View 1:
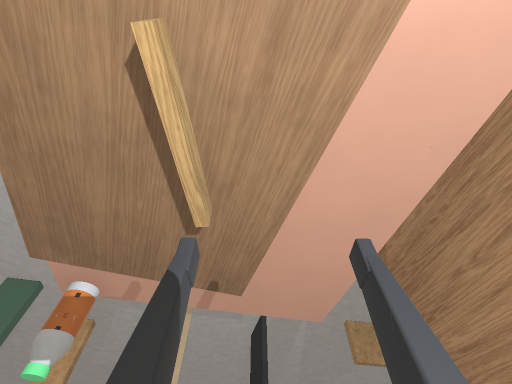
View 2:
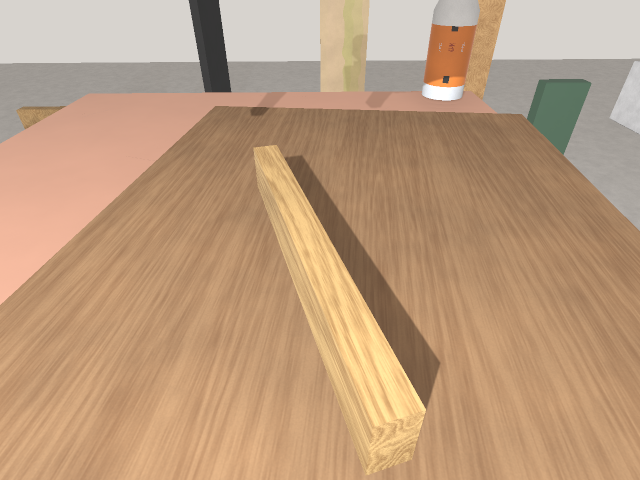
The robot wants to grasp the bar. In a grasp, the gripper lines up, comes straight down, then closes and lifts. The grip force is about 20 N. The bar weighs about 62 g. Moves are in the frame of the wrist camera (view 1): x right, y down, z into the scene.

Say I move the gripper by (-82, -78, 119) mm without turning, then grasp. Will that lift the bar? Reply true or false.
true

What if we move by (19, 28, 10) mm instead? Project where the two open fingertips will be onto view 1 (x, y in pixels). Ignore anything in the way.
(235, 291) and (377, 292)

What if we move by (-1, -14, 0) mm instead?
(196, 219) and (349, 220)

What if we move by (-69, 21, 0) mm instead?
(67, 286) and (220, 287)

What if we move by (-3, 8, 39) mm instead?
(207, 245) and (325, 246)
